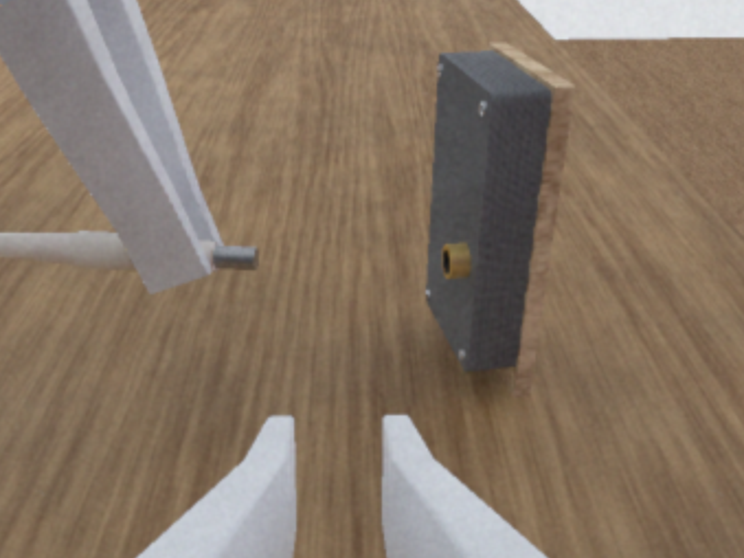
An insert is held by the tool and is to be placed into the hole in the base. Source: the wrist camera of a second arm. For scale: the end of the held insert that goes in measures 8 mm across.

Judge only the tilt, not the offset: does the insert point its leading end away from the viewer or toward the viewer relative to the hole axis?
Toward
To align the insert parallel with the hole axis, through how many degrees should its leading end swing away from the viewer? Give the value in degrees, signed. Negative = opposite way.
17
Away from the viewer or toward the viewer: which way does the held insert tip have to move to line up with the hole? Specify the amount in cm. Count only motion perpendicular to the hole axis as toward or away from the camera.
Hard to tell from this view: probably between 0.5 cm toward and 0.7 cm away. I'd look again from closer, or from another side.
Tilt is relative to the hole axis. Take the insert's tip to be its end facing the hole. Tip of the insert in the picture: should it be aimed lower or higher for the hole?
higher
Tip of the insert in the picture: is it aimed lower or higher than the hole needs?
lower
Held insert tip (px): (256, 259)
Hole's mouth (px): (446, 261)
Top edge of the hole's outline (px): (445, 249)
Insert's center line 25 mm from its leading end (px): (186, 255)
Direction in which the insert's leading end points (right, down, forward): [0.99, 0.08, -0.14]
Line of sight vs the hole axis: 74 deg
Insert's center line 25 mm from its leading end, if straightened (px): (183, 265)
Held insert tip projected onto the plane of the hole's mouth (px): (446, 242)
